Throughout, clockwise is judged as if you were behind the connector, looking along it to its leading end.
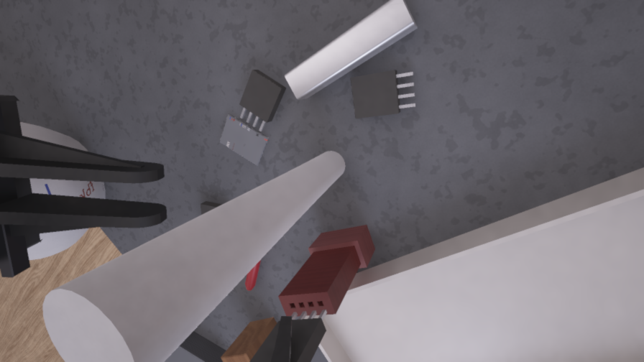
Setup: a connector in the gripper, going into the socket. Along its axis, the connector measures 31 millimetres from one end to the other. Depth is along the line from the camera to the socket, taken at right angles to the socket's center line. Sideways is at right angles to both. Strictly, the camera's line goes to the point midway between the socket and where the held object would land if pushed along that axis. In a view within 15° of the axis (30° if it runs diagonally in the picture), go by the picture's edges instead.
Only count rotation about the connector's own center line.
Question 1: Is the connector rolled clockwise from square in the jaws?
No
